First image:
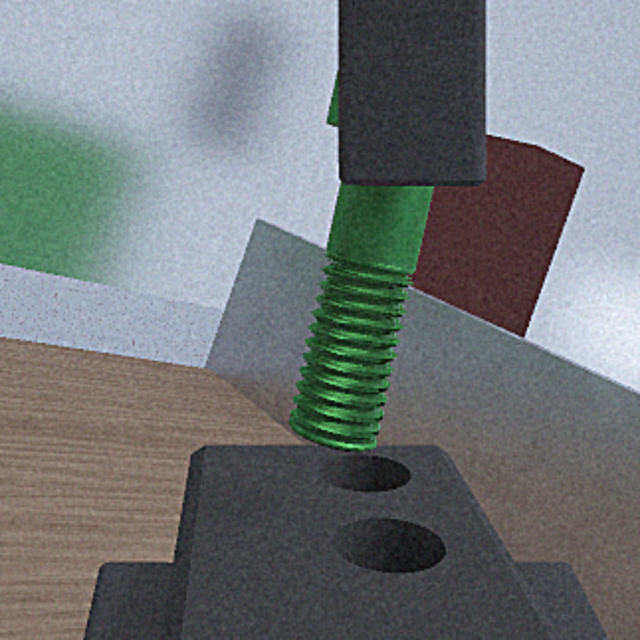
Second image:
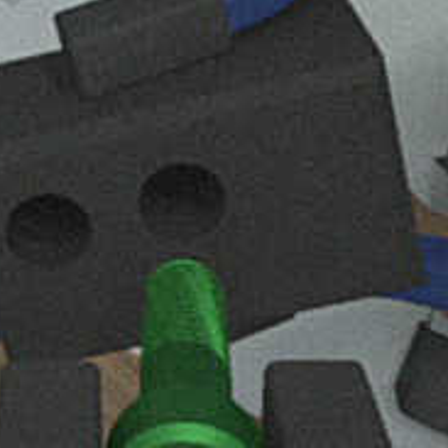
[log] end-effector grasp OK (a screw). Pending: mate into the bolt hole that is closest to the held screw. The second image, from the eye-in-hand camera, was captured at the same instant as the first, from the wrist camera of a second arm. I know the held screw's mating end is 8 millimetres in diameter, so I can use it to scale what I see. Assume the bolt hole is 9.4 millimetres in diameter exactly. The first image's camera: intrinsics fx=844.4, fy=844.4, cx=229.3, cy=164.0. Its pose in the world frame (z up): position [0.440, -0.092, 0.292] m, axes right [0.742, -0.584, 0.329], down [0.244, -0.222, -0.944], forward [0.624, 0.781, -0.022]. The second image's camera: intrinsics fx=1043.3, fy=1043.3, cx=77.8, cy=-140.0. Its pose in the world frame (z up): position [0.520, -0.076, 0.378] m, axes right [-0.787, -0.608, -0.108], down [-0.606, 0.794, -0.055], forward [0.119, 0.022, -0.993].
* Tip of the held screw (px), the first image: (331, 435)
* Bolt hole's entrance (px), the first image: (388, 543)
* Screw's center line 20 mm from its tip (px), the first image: (381, 207)
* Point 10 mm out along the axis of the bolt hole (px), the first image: (388, 427)
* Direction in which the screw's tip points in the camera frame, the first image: [-0.21, 0.98, 0.01]
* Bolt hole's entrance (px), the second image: (182, 202)
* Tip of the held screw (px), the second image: (184, 296)
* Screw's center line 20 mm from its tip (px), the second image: (185, 415)
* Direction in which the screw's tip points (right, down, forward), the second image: [0.09, -0.07, 0.99]
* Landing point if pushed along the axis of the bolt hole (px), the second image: (175, 241)
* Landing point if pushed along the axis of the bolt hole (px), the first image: (332, 534)
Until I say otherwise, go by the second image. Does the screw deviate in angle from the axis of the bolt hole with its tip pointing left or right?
Right
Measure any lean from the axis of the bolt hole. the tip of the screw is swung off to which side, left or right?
right
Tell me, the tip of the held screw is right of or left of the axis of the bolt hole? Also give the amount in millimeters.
Left, 1.3 mm
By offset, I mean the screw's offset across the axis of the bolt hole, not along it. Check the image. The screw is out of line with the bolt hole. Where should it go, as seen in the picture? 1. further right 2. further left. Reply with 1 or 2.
1
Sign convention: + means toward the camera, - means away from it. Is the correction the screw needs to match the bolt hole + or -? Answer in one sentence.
The correction is +.
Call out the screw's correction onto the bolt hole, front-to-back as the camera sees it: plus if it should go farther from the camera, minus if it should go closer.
-4.7 mm
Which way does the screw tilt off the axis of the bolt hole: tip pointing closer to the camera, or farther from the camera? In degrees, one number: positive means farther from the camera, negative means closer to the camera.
12.6
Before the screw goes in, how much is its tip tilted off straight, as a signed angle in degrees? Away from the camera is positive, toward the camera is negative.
+12.6°
